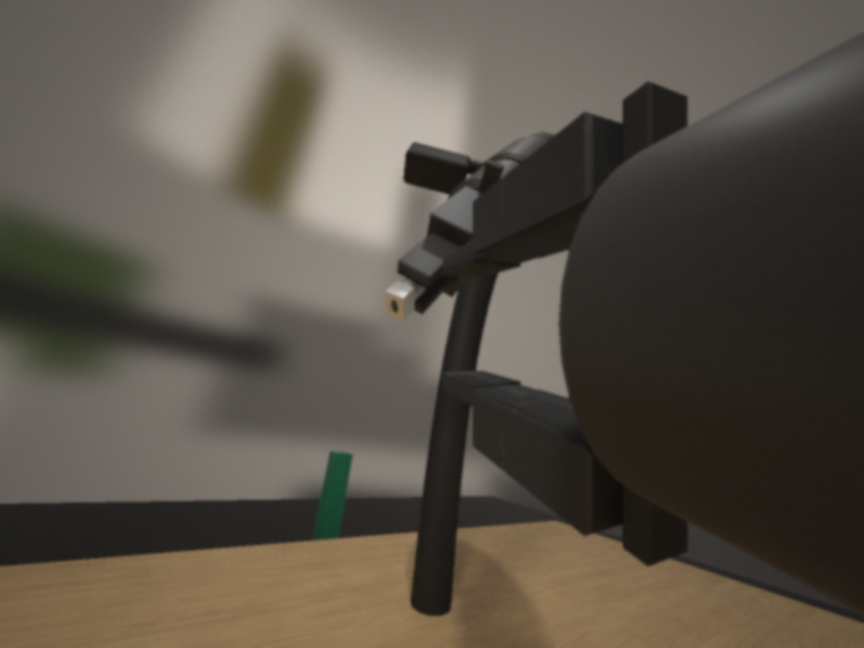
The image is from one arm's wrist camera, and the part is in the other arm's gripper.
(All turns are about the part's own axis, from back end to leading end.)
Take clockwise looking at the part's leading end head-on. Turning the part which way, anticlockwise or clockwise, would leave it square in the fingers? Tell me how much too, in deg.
8.6° clockwise

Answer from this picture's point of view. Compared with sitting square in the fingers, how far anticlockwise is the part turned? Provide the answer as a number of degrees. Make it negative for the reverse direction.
+8.6
